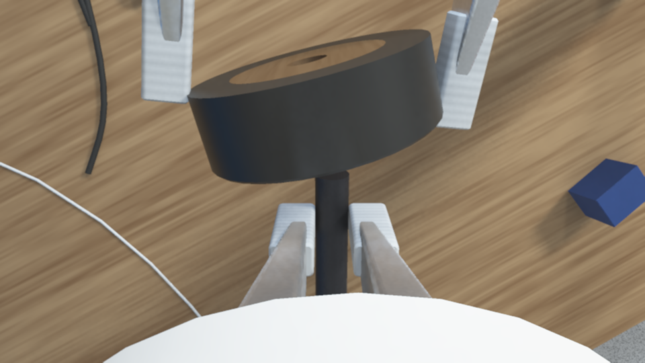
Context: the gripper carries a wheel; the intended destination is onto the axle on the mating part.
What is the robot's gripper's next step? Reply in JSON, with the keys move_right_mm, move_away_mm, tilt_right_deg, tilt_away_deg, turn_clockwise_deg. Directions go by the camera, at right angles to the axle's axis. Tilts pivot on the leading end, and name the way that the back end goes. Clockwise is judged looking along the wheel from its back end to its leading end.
{"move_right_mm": 1.7, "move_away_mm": 7.0, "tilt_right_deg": 14, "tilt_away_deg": -1, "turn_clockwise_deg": 0}

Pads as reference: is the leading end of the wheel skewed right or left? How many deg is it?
21° right

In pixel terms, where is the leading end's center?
(325, 136)

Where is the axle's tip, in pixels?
(332, 173)

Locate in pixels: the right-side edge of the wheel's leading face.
(441, 110)

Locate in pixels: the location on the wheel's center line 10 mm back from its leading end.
(315, 97)

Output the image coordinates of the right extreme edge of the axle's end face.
(349, 173)

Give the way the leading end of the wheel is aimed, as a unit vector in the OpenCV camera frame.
[0.23, 0.91, 0.34]

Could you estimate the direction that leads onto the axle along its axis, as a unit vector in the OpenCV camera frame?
[0.00, 0.93, 0.37]

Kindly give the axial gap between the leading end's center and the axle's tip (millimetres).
12.4
